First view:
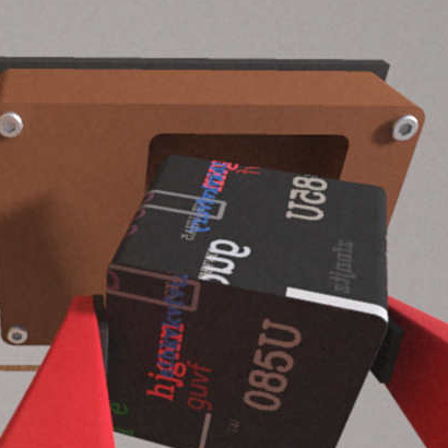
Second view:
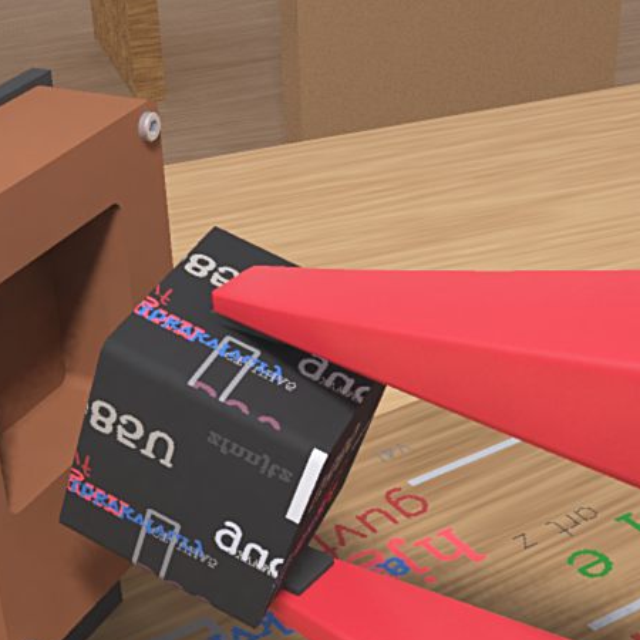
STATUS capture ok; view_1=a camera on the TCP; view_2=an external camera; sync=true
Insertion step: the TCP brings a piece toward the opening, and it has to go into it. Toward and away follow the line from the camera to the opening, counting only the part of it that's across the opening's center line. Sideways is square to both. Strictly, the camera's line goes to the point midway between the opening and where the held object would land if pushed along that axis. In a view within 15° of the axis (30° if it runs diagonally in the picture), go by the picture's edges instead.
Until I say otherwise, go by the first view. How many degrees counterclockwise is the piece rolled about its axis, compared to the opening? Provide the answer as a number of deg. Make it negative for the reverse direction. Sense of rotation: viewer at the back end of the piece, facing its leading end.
0

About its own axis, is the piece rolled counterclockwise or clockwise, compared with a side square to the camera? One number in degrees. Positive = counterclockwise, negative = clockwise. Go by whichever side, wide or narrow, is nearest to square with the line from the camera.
1
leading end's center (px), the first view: [251, 258]
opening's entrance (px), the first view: [234, 224]
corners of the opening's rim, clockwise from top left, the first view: [149, 133], [352, 134], [305, 301], [134, 300]
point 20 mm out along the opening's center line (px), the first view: [250, 260]
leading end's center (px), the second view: [137, 373]
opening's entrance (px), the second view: [66, 356]
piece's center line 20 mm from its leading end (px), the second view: [219, 414]
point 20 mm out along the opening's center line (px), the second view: [141, 375]
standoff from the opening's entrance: 19.1 mm
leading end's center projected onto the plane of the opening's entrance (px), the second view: [66, 355]
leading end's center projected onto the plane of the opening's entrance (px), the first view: [235, 224]

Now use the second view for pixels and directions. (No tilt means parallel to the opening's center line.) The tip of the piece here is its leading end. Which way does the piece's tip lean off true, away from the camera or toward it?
Toward

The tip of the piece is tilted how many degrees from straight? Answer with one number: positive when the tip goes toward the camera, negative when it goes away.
+17°
